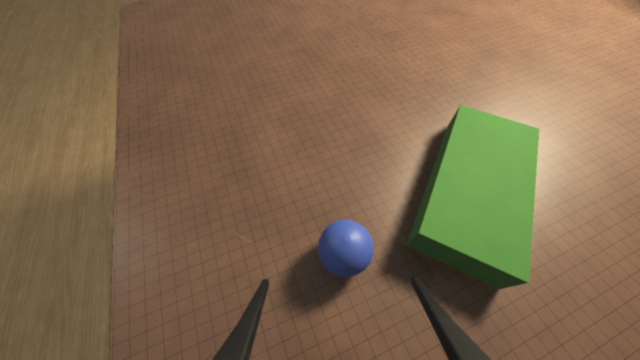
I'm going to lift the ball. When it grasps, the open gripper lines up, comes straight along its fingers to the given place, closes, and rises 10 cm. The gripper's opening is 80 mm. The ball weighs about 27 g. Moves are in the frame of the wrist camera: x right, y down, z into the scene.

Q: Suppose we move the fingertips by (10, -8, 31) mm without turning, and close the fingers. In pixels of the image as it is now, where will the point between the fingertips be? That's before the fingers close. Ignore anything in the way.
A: (350, 250)

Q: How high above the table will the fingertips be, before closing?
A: 50 mm

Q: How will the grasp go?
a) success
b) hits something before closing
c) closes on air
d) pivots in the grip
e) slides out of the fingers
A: c

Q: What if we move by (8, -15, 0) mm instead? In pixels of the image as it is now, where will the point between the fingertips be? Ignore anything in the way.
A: (353, 254)
